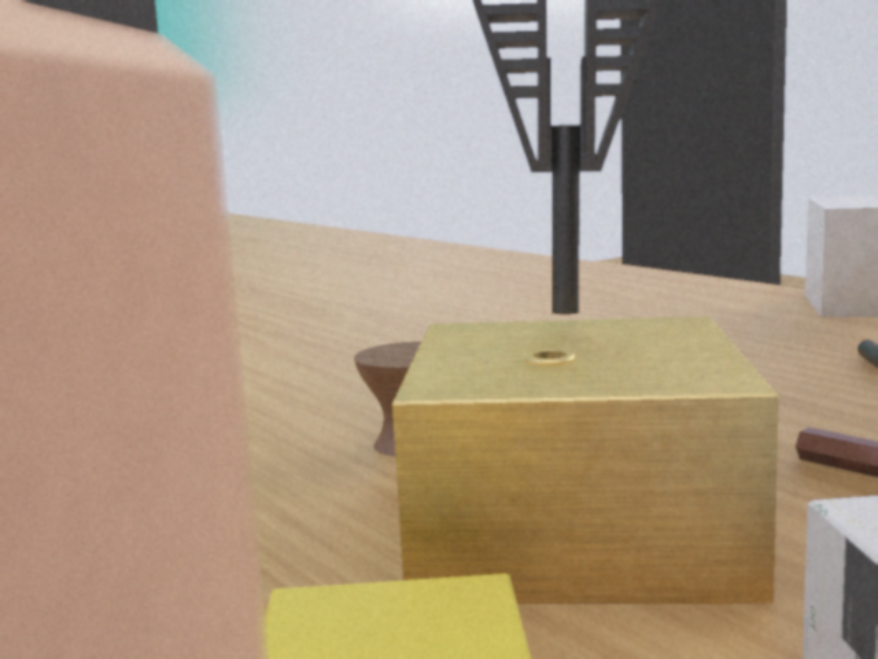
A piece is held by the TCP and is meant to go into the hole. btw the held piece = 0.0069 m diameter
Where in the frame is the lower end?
[565, 312]

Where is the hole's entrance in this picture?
[549, 354]

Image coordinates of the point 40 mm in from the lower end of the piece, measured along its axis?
[565, 146]

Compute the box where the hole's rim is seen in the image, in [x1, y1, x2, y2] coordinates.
[532, 350, 566, 358]

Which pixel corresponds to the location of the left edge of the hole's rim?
[532, 355]

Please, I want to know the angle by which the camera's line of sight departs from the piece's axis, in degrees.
81°

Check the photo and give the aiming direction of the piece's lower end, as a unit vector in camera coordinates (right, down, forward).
[0.02, 0.99, 0.16]

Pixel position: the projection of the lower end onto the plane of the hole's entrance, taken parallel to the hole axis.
[565, 324]

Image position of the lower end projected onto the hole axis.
[549, 341]

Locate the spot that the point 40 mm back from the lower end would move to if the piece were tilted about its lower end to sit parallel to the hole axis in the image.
[561, 146]

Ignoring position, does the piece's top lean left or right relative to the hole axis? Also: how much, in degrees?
Right, 1°

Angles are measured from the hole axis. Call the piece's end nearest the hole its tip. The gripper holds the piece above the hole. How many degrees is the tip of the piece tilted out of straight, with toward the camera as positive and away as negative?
+3°

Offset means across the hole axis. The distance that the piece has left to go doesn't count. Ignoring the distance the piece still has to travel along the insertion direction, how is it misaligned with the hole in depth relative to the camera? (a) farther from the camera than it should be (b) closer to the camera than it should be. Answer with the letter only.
a

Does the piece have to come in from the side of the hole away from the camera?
Yes
